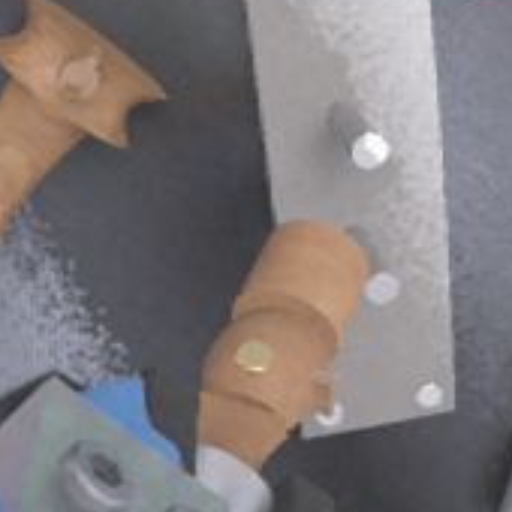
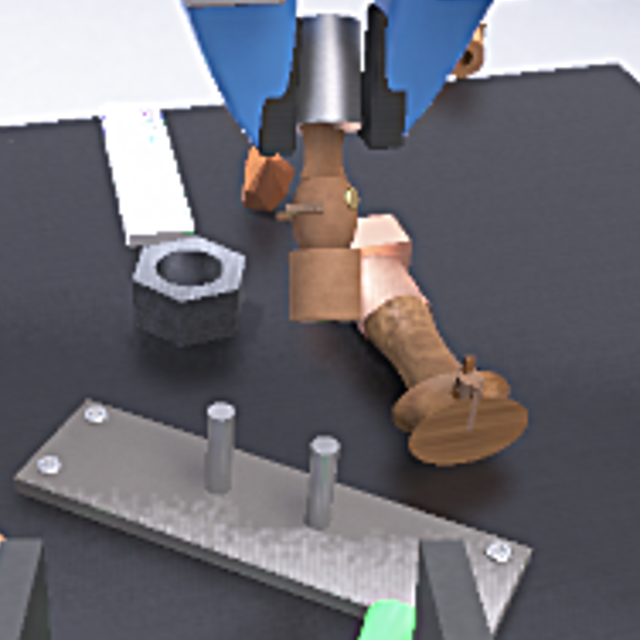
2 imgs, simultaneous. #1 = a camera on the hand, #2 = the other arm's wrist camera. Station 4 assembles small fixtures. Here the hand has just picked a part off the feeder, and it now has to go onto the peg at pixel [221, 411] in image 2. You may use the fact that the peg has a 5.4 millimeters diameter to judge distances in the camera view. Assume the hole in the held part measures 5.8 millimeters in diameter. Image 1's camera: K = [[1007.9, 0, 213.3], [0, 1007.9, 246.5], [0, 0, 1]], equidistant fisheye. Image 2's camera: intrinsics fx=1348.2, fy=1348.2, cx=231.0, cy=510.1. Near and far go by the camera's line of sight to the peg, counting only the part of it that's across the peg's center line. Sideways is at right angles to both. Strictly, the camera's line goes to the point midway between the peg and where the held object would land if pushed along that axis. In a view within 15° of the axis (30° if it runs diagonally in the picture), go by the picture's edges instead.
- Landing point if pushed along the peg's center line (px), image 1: [294, 206]
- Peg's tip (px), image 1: [382, 288]
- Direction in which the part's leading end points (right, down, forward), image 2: [0.02, 0.99, 0.11]
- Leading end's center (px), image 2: [326, 320]
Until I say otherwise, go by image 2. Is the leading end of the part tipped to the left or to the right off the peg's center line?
Right
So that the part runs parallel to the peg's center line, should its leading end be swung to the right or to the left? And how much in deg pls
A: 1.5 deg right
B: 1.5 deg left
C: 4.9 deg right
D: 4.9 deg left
D
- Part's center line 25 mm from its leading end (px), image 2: [324, 189]
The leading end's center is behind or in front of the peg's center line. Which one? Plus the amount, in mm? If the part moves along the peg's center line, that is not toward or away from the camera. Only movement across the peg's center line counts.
Behind, 5 mm
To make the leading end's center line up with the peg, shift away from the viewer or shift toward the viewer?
Toward
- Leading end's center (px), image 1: [319, 258]
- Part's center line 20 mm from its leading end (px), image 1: [264, 371]
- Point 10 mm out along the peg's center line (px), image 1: [397, 316]
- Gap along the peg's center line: 20 mm
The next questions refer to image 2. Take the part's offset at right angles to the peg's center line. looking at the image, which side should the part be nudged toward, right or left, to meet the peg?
left
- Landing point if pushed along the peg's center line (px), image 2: [318, 401]
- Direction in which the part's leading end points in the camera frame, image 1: [0.39, -0.67, 0.63]
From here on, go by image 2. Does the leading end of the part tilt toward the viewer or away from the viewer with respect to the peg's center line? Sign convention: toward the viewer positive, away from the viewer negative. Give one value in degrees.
36.1
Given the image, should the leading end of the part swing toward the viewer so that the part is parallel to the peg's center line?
No
